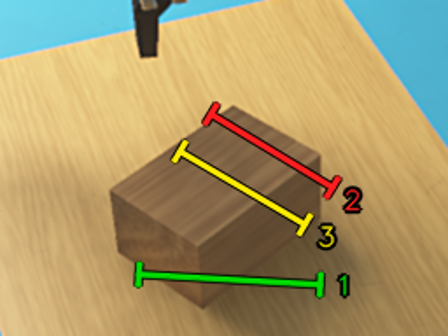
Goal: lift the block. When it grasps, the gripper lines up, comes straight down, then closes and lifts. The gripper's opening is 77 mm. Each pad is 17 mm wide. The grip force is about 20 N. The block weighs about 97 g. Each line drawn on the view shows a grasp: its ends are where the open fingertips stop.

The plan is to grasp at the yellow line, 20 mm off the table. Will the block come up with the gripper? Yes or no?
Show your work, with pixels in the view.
Open fingertips: [179, 151] and [304, 224]
Way in: clear.
The fingers overlap it by 18 mm from their tips.
Width at the pads: 53 mm
Once gripped, the pads press on it head-on.
Weight: about 97 g
Center of mass: [218, 204], 14 mm horizontally from the middle of where it's gripped
The pads can hold that.
Answer: Yes
